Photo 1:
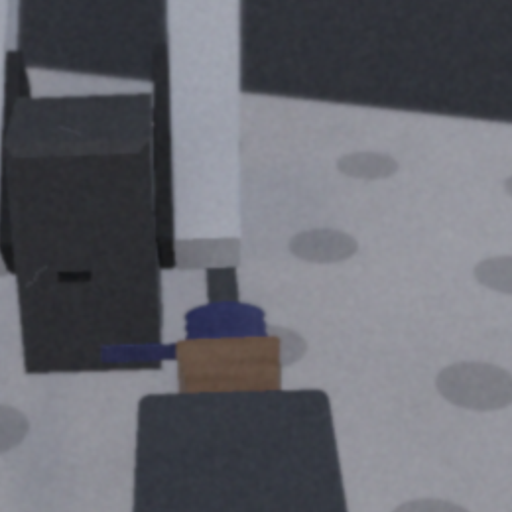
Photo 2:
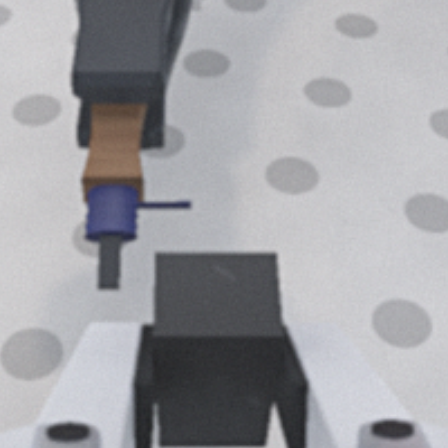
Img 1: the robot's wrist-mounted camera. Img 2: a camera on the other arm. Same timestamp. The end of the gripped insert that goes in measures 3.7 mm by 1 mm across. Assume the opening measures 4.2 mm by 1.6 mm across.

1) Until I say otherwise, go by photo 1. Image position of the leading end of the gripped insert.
[220, 271]
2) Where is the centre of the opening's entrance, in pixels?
[74, 277]
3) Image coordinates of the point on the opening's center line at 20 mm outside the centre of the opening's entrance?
[62, 367]
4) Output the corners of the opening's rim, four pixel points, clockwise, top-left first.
[57, 272], [91, 270], [91, 281], [58, 283]
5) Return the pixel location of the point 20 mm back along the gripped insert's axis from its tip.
[228, 360]
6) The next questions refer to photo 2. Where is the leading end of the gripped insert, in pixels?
[108, 288]
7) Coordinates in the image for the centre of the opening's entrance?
[221, 317]
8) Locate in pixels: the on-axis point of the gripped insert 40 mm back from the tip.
[117, 118]
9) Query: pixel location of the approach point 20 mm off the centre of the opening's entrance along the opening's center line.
[218, 225]
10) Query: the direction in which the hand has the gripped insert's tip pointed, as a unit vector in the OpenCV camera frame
[0.03, 0.77, -0.63]
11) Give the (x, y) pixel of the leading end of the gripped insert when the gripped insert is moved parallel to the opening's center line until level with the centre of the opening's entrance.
[107, 308]
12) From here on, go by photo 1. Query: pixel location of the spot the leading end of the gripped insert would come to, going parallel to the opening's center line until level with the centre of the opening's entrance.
[219, 254]
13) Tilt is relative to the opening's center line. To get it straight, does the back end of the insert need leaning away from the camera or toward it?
Away from the camera
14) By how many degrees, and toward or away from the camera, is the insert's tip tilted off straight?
2 degrees, away from the camera.
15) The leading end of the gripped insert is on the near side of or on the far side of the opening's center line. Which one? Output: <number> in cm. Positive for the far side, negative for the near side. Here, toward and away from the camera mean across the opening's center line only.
-0.4
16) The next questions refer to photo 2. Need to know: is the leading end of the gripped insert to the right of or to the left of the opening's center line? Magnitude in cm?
Left, 1.8 cm
